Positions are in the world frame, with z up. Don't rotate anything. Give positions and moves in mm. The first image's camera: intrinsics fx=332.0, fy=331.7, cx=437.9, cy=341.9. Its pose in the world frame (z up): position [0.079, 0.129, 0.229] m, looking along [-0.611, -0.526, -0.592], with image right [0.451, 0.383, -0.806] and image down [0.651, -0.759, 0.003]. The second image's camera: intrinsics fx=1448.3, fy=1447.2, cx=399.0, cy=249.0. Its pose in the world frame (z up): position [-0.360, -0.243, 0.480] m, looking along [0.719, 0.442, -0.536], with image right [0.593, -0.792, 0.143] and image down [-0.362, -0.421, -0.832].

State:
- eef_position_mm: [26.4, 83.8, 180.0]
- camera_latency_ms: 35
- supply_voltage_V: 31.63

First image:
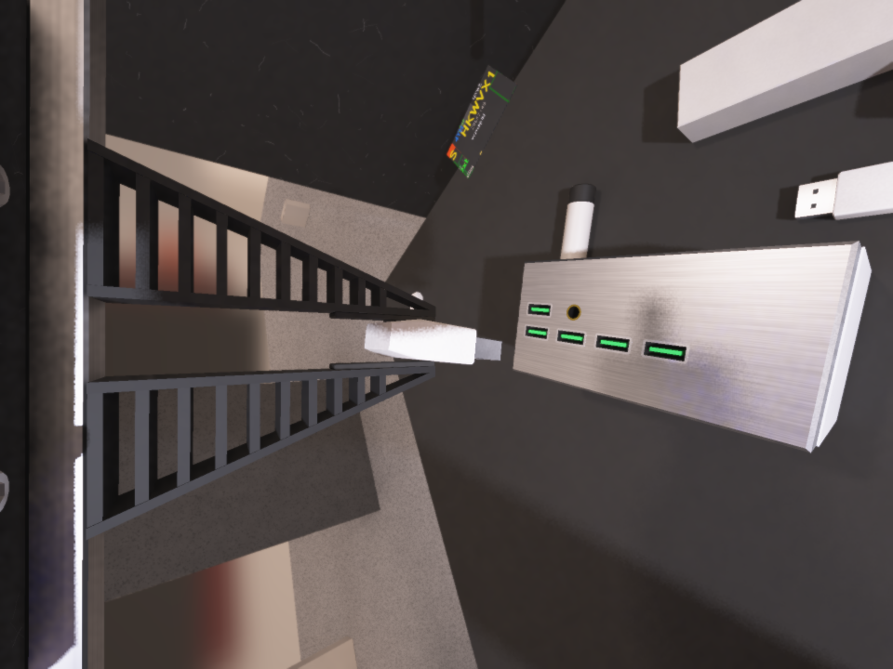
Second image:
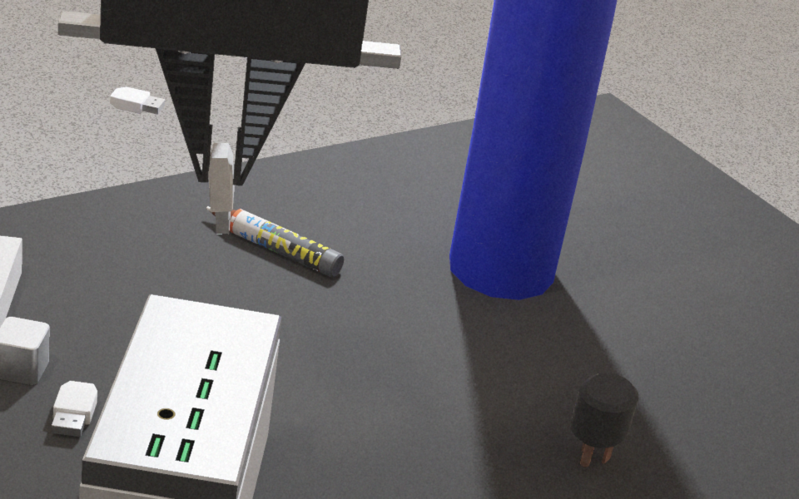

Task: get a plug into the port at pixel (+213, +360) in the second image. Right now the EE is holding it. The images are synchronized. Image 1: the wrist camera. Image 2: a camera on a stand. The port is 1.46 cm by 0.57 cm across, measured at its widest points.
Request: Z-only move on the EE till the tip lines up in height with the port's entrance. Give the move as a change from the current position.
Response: [0.0, 0.0, -83.4]

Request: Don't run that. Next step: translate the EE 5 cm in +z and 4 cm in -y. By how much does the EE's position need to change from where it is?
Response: [0.0, -40.0, 50.0]

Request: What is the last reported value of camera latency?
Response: 35 ms
